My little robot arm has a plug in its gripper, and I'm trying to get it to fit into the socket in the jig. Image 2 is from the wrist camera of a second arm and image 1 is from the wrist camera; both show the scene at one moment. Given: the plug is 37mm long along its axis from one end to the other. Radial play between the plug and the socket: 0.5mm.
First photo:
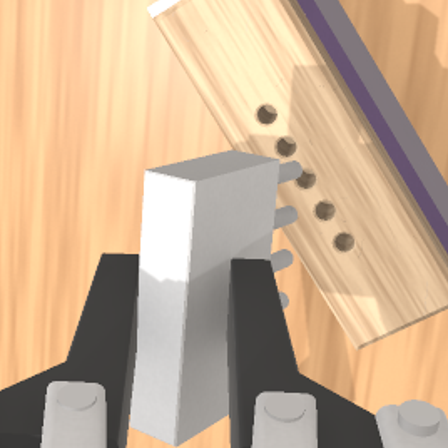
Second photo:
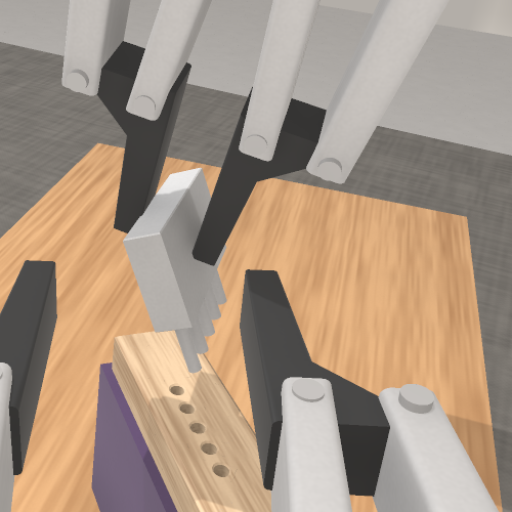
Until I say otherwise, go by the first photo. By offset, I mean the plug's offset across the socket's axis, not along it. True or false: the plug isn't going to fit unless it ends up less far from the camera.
True
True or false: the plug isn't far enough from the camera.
False
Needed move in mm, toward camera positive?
5 mm
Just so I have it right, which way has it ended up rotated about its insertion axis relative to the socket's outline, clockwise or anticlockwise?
Clockwise
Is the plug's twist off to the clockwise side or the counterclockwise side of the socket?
clockwise
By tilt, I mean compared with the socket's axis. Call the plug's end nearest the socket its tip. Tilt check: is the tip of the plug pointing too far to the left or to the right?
right
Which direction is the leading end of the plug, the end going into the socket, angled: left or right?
right
